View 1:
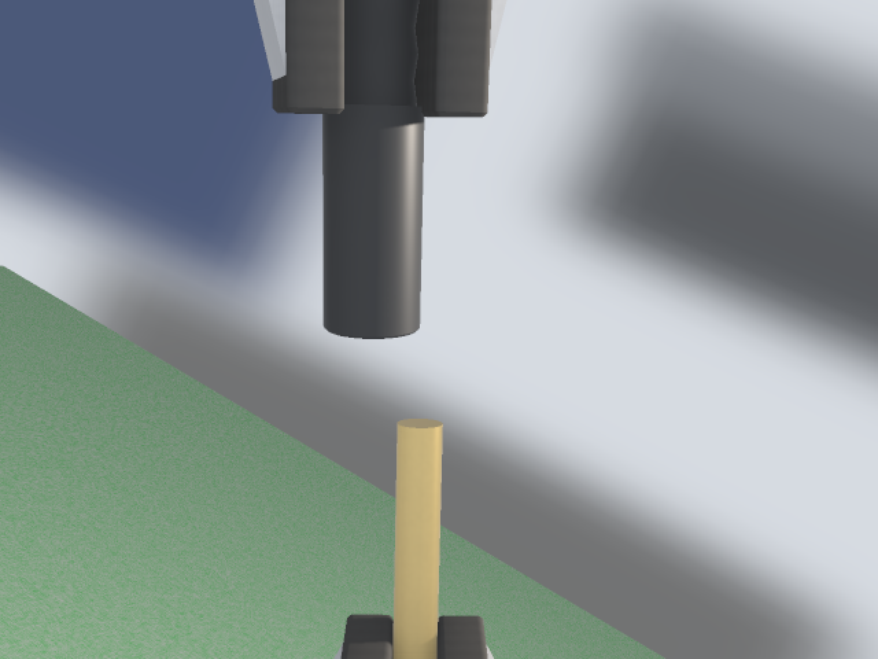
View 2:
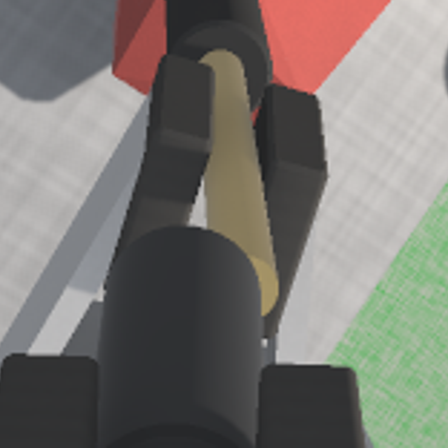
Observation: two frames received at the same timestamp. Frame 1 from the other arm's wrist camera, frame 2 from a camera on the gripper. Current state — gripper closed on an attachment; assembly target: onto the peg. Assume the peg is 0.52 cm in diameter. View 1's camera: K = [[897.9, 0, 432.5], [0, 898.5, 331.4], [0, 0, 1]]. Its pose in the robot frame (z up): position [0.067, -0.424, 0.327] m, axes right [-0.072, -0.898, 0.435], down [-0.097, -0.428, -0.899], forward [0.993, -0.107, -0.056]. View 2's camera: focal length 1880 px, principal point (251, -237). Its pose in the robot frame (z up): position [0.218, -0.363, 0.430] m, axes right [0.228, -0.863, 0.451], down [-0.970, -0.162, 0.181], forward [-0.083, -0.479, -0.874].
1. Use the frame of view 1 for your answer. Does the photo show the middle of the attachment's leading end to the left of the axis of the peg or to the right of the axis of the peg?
Left

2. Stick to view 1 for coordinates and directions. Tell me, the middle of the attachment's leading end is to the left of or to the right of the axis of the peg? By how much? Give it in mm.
Left, 6 mm

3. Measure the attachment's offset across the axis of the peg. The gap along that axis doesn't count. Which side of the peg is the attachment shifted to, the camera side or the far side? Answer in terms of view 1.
The far side, 2 mm.

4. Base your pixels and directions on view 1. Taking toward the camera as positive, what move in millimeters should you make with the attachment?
2 mm

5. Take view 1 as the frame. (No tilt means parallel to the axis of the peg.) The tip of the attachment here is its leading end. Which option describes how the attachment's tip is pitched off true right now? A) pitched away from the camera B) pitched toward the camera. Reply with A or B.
A

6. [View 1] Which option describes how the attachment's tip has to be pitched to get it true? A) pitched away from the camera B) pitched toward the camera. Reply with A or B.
B
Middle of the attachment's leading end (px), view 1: (371, 328)
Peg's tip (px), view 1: (420, 423)
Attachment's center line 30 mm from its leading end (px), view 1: (374, 55)
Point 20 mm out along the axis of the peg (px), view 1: (423, 246)
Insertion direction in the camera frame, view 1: [-0.02, 0.99, 0.11]
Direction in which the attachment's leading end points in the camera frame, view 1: [-0.02, 0.97, 0.23]
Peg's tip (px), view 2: (244, 289)
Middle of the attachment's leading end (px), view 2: (182, 294)
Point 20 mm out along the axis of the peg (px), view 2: (258, 406)
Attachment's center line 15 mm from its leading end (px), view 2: (177, 414)
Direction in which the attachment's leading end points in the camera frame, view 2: [-0.01, -0.22, 0.97]
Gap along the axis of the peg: 10 mm
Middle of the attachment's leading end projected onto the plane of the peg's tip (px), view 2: (181, 241)
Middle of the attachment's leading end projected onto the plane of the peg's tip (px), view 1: (370, 418)

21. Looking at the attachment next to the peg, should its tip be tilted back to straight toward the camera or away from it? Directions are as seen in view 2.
Its tip should be tilted back away from the camera.

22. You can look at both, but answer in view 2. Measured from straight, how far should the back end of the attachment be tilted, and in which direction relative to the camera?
7°, toward the camera
